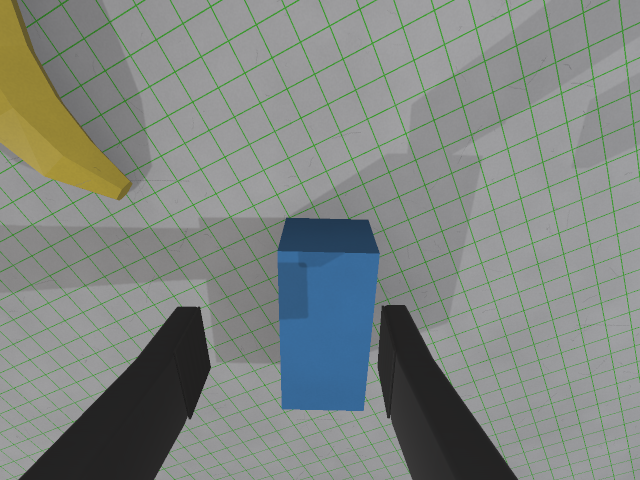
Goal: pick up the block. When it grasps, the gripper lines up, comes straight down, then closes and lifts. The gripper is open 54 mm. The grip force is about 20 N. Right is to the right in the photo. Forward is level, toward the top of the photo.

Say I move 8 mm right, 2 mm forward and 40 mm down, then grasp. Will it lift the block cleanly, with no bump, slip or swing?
Yes

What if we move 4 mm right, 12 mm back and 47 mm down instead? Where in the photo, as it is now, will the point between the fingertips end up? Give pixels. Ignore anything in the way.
(310, 291)

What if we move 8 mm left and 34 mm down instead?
(278, 280)

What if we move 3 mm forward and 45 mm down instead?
(300, 261)

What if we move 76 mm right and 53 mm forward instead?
(590, 169)

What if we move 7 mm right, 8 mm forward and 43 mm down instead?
(316, 254)

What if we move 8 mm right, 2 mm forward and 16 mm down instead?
(318, 301)

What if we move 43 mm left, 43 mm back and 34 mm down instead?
(206, 364)

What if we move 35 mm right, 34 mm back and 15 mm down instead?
(387, 382)
